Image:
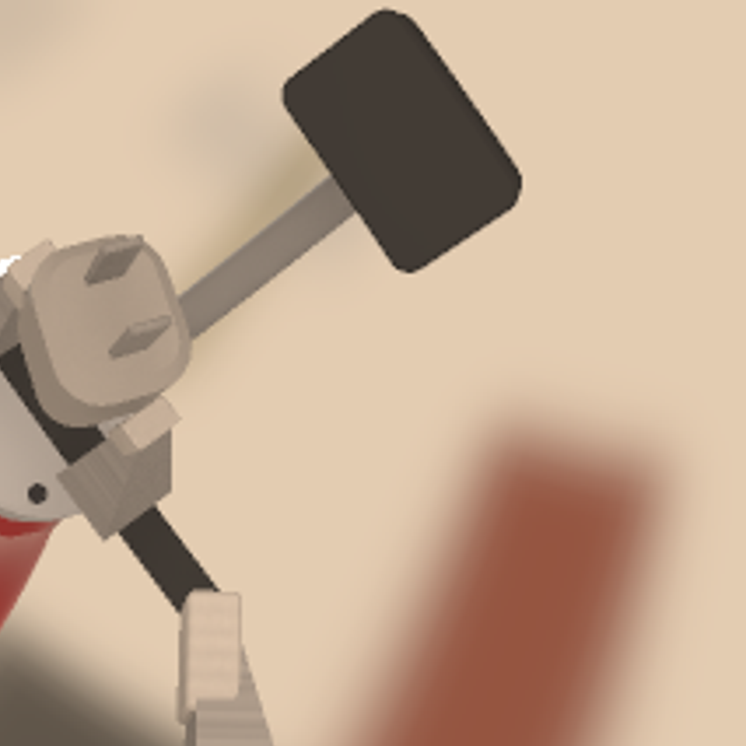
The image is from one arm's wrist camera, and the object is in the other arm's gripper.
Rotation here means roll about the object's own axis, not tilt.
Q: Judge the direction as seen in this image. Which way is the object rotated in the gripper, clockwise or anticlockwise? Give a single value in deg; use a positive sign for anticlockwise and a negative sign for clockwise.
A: -18
